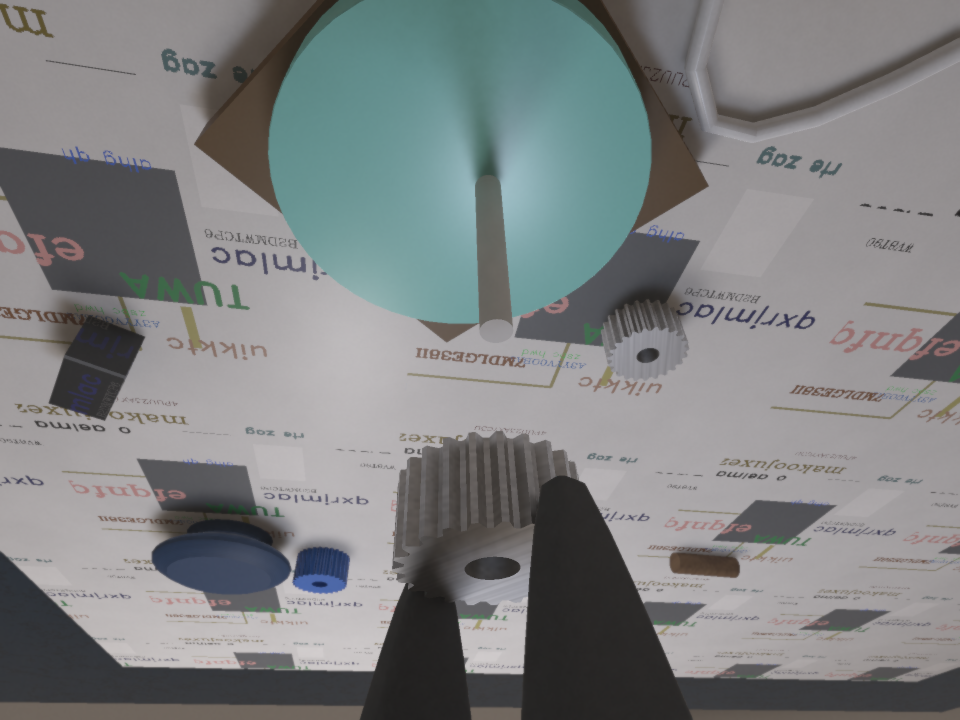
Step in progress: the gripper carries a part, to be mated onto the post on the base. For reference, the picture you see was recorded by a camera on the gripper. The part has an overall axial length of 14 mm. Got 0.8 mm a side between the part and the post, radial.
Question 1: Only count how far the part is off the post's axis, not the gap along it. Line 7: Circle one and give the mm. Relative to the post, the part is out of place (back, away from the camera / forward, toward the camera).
Back, away from the camera, 3.5 mm

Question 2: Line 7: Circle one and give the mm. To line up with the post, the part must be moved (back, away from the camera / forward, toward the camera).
Forward, toward the camera, 3.5 mm

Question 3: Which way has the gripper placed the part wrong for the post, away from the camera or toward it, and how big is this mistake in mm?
Away from the camera, 3.5 mm.

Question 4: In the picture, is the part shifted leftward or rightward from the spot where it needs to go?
It's shifted leftward.
